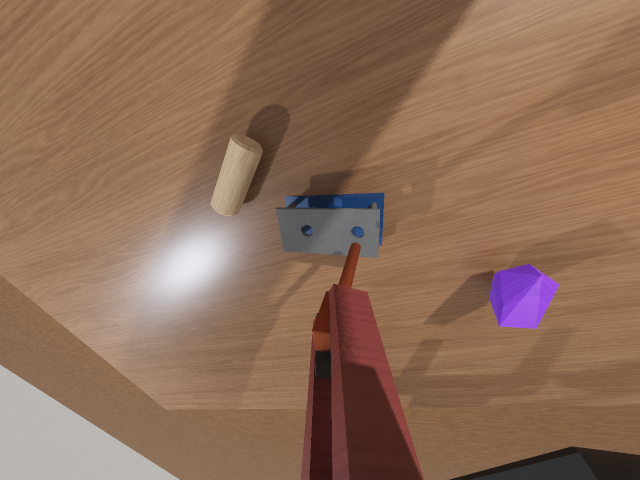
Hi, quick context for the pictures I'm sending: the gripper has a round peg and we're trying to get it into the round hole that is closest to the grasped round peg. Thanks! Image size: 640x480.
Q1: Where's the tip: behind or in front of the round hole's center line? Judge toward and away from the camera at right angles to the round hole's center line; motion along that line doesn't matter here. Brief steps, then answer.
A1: Tip at (355, 247), round hole at (357, 232)
Gap along the axis ≈ 14.7 mm
Pushed straight in, it lands at (358, 236)
Its miss has a component of 3.5 px away from the viewer
Scale that way ≈ 1.18 px/mm
Offset = 3.5 / 1.18 = 3.0 mm
=> behind
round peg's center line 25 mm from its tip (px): (349, 269)
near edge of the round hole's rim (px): (358, 227)
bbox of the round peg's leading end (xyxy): [350, 242, 360, 251]
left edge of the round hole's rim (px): (350, 231)
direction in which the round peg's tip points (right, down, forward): [0.28, -0.51, 0.82]
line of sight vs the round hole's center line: 29°
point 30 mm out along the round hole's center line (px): (351, 255)
